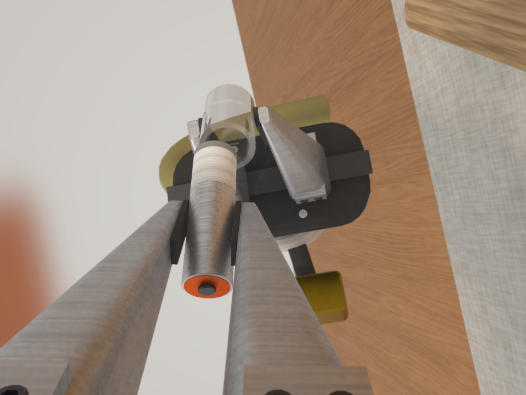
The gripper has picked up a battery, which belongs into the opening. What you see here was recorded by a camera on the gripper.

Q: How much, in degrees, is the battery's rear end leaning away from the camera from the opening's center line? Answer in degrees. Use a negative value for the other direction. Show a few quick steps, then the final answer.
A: Tip at (215, 154)
50 mm back along its center line: (207, 287)
If it were straight, that would be at (206, 261)
The difference has a component of 30.0 px further from the camera
At about 2.57 px/mm, that's 30.0 / 2.57 = 11.7 mm
Its rear end leans asin(11.7 / 50) = 14° that way, so its tip points nearer to the camera
Answer: +14

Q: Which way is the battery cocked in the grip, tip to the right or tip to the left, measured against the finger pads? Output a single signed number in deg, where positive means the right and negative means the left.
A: -1

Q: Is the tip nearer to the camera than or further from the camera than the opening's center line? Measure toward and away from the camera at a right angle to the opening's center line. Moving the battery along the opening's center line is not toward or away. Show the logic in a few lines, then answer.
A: Tip at (215, 154), opening at (227, 147)
Gap along the axis ≈ 6.7 mm
Pushed straight in, it lands at (216, 143)
Its miss has a component of 2.3 px nearer to the camera
Scale that way ≈ 2.43 px/mm
Offset = 2.3 / 2.43 = 0.9 mm
Answer: nearer

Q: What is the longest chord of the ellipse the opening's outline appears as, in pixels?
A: 43 px

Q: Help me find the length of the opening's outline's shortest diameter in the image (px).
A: 36 px

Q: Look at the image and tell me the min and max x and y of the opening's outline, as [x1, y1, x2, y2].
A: [205, 128, 248, 164]

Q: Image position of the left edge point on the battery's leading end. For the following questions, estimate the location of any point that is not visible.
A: (194, 153)

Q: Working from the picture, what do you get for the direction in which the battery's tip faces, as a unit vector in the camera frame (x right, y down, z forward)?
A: [-0.01, -0.79, 0.62]
